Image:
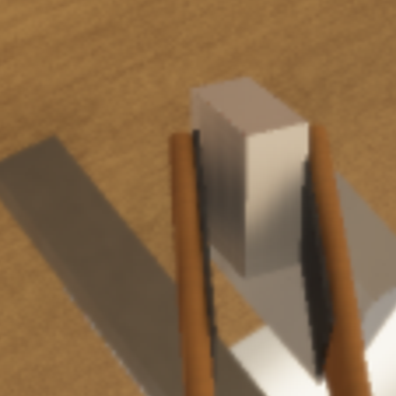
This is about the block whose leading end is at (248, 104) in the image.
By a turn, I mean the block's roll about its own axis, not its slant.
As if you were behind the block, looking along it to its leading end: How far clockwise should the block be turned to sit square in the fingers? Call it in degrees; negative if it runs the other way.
-22.9
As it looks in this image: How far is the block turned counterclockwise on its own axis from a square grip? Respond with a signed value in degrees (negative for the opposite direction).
22.9
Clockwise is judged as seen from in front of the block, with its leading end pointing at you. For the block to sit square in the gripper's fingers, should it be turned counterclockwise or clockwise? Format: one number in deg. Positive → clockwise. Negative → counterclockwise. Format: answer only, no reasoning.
22.9
